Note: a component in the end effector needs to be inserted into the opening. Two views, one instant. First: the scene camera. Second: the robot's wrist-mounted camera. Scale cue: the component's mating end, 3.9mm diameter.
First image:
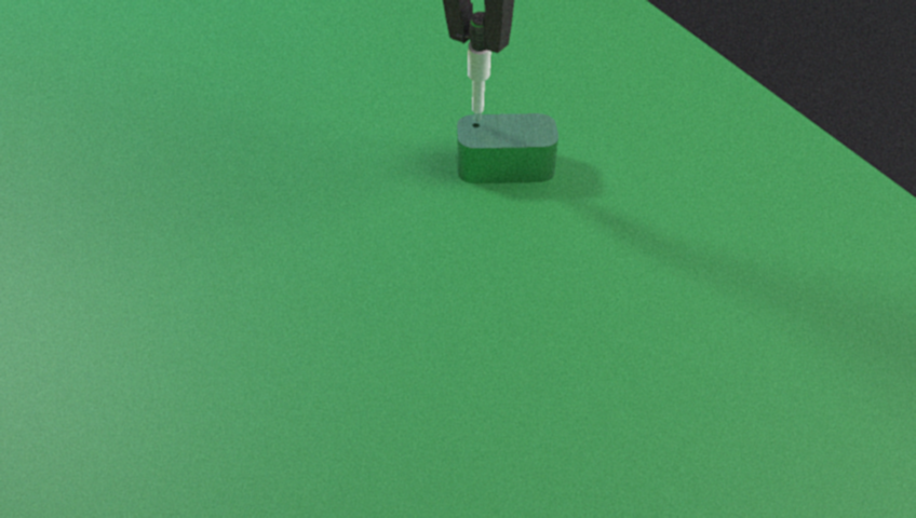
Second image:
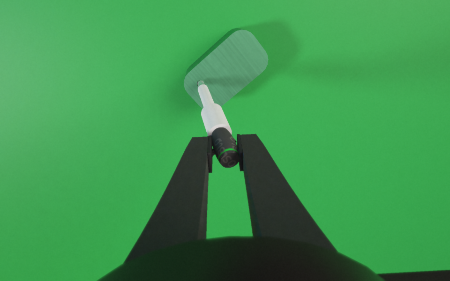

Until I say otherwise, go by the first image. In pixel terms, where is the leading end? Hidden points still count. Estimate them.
(477, 119)
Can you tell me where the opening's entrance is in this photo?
(475, 125)
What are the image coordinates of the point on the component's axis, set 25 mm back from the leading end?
(478, 87)
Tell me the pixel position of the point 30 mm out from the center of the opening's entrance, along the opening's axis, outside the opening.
(477, 76)
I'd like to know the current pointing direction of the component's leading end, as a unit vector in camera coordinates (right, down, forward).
[0.00, 0.51, 0.86]
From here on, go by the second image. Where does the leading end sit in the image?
(200, 83)
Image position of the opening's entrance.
(200, 83)
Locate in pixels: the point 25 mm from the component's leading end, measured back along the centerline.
(208, 103)
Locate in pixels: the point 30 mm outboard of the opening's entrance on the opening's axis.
(200, 96)
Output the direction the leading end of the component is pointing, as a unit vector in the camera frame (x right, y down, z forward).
[-0.23, -0.57, 0.79]
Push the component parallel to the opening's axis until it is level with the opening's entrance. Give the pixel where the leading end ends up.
(200, 81)
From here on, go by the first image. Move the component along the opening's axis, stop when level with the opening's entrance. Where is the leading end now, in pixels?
(477, 124)
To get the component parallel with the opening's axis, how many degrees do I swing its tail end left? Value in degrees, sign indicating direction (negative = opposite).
-0.1
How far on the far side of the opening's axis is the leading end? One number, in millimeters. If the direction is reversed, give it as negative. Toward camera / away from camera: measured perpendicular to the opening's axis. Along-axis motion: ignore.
0.8
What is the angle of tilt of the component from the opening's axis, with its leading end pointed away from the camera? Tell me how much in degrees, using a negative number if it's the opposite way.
15.2
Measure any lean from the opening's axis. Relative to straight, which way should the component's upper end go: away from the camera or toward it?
Its upper end should go away from the camera.
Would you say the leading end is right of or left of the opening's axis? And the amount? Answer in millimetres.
0.7 mm right
